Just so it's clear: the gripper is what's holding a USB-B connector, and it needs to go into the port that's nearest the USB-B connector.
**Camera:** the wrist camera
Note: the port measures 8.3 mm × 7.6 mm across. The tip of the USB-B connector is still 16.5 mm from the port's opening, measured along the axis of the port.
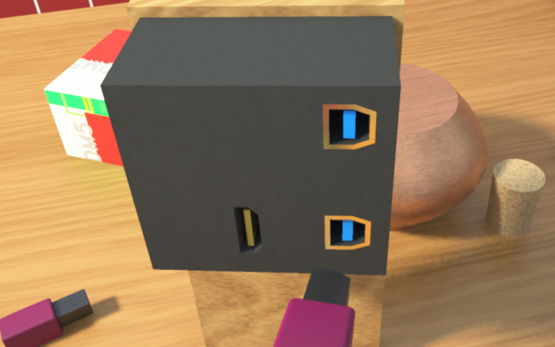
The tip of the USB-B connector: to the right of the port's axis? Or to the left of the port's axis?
Left
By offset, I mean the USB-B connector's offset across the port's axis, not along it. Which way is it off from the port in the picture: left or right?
Left
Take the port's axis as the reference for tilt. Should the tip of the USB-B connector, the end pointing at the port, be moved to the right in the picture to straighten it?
No
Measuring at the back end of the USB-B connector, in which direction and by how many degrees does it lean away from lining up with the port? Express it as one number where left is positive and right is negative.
+7°
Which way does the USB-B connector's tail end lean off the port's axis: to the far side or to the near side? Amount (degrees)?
Near side, 18°
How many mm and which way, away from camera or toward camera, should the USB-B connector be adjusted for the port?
2.5 mm away from the camera.
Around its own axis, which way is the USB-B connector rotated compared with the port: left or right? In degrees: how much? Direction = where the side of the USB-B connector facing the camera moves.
Right, 3°
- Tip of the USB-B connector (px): (330, 287)
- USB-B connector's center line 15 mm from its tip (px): (317, 337)
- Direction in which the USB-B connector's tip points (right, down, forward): [0.19, -0.34, 0.92]
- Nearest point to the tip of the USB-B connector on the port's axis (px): (347, 295)
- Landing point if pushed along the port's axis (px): (332, 224)
